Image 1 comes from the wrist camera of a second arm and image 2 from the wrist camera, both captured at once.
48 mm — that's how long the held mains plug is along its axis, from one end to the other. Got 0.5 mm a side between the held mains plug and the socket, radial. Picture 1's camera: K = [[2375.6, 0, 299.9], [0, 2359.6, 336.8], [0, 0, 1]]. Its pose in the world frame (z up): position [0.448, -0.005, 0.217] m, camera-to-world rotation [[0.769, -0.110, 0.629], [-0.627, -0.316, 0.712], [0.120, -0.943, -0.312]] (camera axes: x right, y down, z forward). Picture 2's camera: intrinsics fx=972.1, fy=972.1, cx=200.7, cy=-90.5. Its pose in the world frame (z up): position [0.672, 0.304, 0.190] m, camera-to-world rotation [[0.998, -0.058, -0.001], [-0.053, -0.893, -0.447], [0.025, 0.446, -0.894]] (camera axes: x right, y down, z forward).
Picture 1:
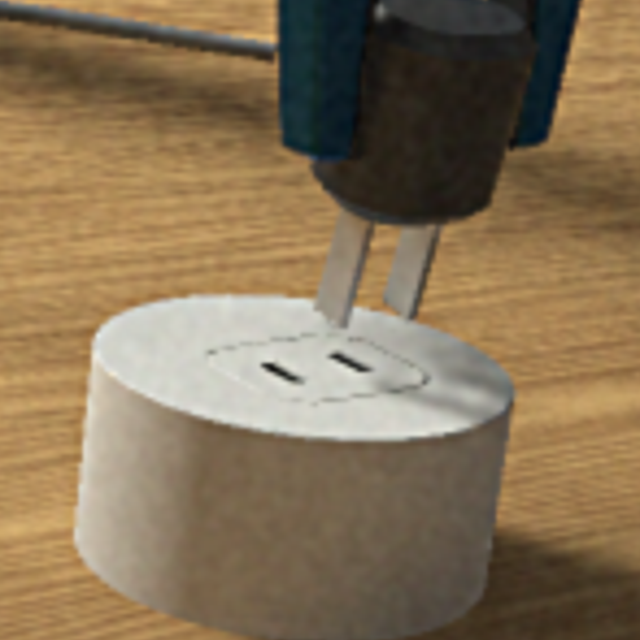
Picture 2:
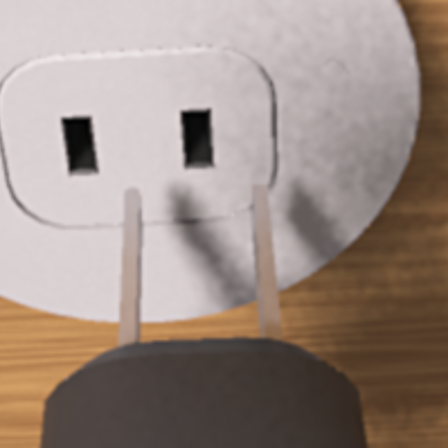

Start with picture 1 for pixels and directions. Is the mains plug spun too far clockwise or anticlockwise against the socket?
clockwise
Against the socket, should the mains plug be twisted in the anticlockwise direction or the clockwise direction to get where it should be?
anticlockwise
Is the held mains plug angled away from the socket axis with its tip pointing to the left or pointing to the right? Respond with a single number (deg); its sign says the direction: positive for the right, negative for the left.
-7
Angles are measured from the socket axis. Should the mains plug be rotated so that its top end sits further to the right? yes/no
no
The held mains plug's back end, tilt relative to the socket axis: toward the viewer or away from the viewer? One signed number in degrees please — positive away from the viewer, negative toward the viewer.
-8
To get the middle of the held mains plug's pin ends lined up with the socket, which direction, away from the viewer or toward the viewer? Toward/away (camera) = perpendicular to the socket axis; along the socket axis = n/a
Toward
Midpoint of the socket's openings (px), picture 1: (318, 367)
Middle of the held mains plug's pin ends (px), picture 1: (364, 315)
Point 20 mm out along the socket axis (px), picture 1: (335, 235)
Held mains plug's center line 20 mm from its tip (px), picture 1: (399, 192)
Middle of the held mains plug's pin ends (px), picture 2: (196, 203)
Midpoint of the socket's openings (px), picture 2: (138, 142)
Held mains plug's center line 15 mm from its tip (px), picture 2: (200, 344)
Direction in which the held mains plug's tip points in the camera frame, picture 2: [-0.03, -0.60, 0.80]
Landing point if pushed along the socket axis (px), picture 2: (194, 152)
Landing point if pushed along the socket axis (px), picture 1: (357, 366)
